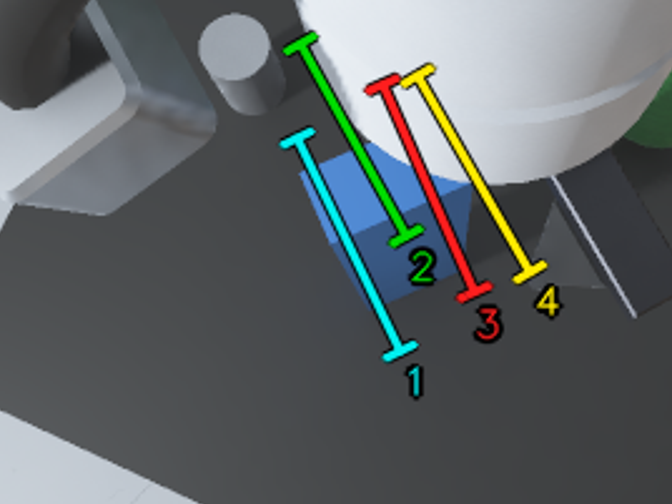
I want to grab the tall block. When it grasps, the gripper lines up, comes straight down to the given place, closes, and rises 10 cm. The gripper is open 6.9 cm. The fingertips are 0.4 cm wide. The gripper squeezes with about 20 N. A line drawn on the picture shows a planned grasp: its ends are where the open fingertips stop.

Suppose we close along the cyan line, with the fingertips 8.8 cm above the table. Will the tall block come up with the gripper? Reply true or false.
true
